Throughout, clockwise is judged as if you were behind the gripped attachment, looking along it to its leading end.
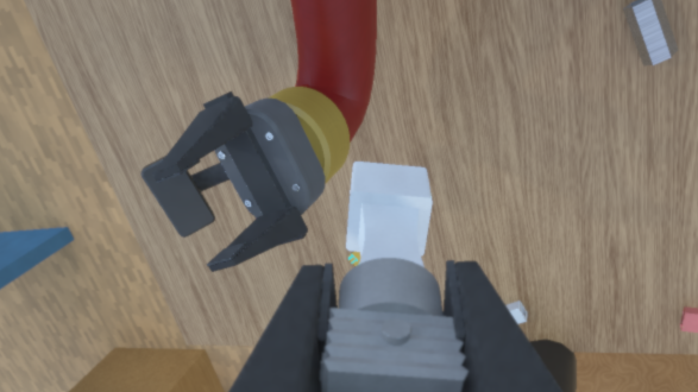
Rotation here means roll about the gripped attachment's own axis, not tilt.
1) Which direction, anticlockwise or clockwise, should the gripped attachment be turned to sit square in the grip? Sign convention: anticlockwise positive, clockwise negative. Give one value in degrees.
+7
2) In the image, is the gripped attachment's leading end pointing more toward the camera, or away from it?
Away
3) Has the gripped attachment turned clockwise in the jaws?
Yes
